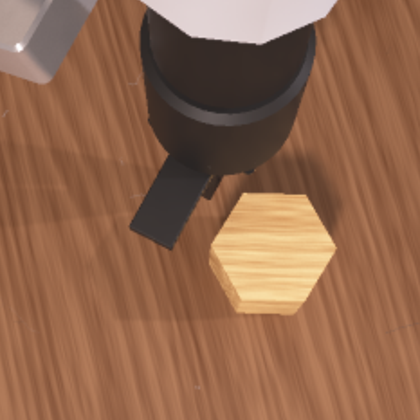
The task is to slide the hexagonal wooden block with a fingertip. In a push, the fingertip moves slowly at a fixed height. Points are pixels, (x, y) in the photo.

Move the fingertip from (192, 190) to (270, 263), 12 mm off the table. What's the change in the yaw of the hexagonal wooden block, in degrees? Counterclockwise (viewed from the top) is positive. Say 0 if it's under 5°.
0
